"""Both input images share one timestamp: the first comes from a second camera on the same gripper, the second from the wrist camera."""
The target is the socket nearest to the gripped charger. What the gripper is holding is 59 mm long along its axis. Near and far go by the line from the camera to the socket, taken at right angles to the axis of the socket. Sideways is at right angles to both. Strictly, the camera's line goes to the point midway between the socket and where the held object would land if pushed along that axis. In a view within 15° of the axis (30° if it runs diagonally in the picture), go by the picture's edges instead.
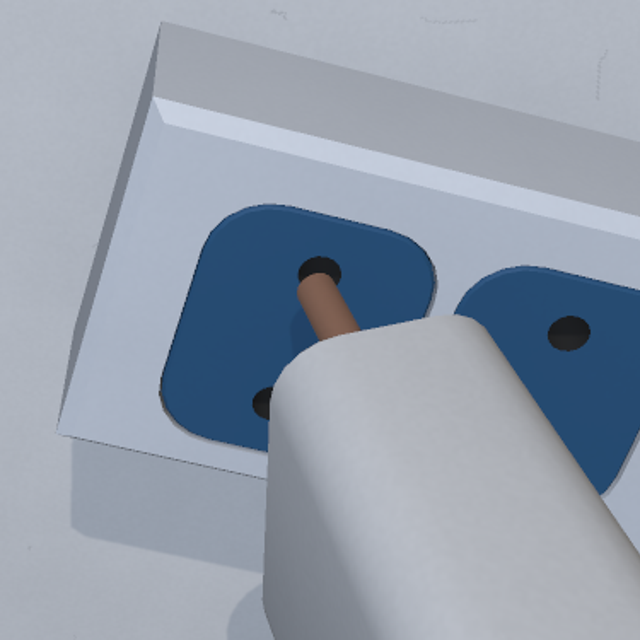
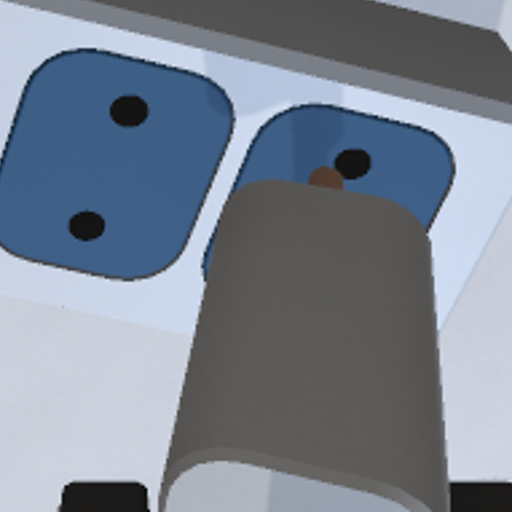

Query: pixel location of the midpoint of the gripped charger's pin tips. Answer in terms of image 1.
(310, 350)
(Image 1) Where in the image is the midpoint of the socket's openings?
(295, 340)
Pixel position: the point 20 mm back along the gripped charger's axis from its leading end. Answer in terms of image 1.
(377, 486)
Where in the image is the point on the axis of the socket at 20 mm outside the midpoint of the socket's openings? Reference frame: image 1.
(306, 463)
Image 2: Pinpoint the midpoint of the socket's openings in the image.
(326, 220)
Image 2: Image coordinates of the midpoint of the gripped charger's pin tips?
(320, 242)
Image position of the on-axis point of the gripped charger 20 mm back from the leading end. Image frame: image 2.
(312, 345)
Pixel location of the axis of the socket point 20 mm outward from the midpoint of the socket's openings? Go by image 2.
(367, 336)
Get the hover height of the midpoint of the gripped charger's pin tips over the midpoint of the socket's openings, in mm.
3
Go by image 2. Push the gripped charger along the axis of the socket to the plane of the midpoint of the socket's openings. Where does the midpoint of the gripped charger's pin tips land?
(314, 226)
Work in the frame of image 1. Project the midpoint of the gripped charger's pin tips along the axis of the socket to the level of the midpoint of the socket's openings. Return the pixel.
(308, 333)
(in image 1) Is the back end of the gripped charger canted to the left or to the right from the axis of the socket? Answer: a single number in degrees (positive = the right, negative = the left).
16
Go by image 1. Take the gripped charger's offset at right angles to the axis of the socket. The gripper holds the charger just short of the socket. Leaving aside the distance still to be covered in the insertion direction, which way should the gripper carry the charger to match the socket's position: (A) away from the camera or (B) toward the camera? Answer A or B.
A
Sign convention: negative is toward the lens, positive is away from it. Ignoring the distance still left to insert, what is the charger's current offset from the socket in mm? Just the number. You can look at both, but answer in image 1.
-1
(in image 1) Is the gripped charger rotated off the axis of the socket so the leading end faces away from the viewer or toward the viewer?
toward
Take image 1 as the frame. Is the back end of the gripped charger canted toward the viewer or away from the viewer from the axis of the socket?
away
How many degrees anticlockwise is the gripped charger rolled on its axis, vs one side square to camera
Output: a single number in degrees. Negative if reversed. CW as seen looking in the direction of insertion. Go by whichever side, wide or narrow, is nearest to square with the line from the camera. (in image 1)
-22
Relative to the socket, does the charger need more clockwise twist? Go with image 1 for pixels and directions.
Yes.
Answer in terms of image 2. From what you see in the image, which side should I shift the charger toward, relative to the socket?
The right
